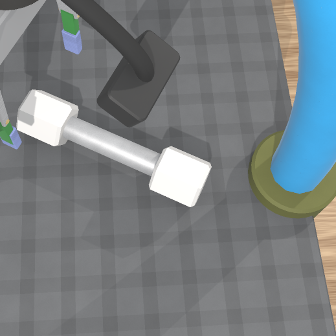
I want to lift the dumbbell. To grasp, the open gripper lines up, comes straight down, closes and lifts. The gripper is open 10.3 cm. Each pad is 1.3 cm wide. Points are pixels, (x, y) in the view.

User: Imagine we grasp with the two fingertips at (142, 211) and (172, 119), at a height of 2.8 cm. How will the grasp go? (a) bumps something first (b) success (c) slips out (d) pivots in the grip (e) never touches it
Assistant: c
